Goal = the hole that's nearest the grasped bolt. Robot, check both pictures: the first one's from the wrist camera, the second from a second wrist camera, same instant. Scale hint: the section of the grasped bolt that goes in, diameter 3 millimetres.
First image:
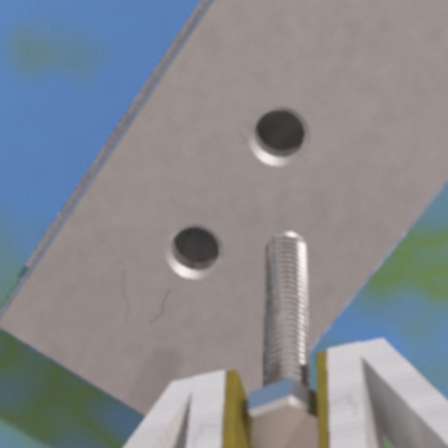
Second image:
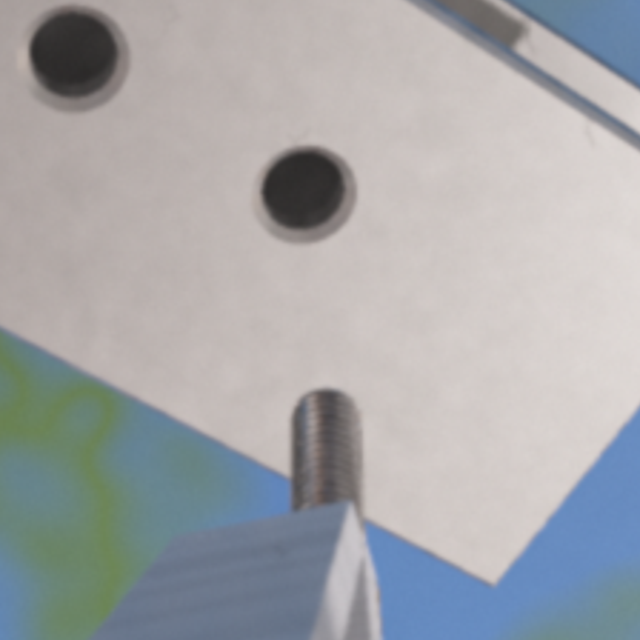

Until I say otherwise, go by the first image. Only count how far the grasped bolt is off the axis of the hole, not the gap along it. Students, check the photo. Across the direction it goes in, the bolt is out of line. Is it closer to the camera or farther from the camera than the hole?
Farther

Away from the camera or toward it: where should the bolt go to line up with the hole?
Toward it

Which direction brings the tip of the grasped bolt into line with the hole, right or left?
Left

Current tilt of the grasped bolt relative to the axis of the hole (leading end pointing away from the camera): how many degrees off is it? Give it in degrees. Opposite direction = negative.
-7
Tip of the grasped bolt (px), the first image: (286, 248)
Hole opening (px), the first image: (279, 136)
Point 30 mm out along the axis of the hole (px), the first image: (240, 303)
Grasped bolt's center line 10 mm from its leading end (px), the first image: (286, 333)
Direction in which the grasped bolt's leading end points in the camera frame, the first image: [-0.01, -0.61, 0.79]
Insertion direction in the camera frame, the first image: [0.06, -0.48, 0.87]
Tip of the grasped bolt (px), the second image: (326, 415)
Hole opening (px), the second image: (304, 195)
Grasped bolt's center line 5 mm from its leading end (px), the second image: (327, 484)
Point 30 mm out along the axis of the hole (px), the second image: (423, 525)
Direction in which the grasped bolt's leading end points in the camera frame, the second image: [-0.01, -0.61, 0.79]
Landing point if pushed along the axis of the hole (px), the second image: (268, 234)
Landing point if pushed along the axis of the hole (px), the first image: (302, 156)

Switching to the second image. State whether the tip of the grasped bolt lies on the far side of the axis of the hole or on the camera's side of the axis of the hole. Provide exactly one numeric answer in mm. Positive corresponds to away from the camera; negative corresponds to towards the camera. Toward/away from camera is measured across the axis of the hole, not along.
1.3

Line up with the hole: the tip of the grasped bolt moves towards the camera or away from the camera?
Towards

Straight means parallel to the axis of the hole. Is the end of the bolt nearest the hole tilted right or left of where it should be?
right

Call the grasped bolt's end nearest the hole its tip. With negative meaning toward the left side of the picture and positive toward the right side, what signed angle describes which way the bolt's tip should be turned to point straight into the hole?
-9°
